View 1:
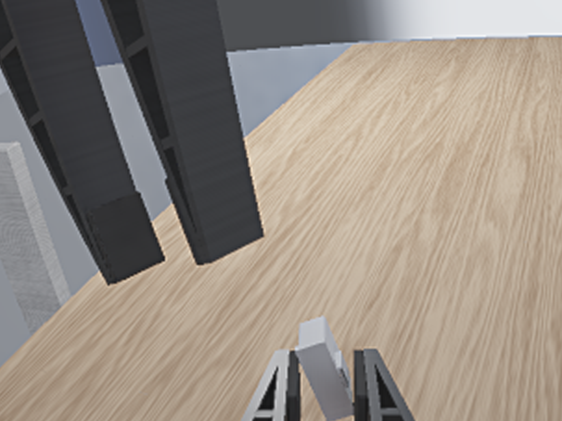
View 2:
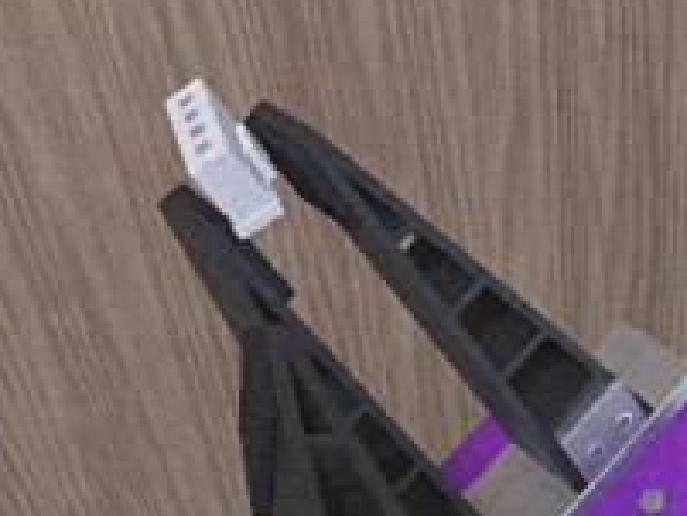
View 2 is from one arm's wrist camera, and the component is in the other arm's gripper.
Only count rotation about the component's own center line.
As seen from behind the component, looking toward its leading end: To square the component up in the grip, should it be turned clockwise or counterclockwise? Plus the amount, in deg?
clockwise, 19.3 deg

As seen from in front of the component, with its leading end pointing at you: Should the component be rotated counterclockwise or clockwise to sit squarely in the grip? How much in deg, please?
counterclockwise, 19.3 deg

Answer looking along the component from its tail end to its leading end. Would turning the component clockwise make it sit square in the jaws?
yes
